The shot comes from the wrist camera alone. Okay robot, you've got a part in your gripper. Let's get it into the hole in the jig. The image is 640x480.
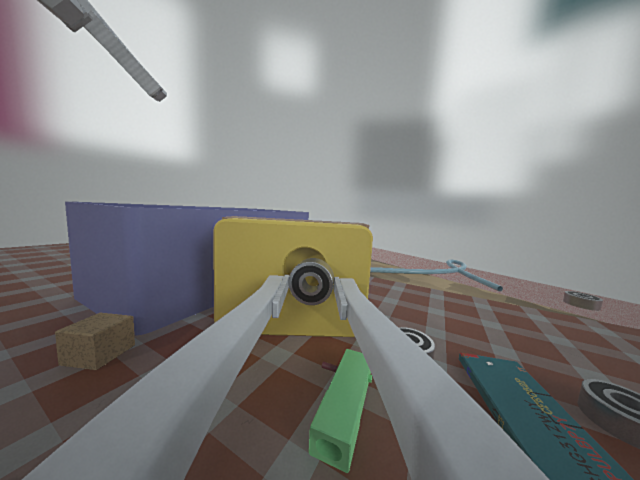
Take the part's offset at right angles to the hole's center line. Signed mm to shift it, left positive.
5.4 mm
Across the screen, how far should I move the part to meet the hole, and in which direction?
5.4 mm to the left
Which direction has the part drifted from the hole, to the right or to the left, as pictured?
It has drifted to the right.
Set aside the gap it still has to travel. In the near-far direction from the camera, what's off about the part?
It's too far from the camera.
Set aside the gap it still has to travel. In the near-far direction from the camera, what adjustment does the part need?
Move it nearer the camera.
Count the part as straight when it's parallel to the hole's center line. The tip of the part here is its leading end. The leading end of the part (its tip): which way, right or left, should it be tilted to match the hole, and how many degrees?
Left, 9°
